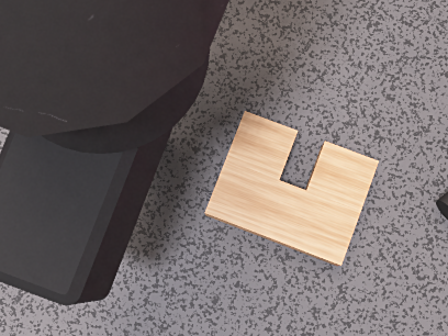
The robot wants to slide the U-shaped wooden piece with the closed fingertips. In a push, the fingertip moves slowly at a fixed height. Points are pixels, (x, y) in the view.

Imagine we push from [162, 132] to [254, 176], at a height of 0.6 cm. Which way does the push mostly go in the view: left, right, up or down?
right

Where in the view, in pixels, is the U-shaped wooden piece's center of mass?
[289, 191]

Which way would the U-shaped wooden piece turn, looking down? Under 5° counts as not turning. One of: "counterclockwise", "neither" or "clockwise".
neither
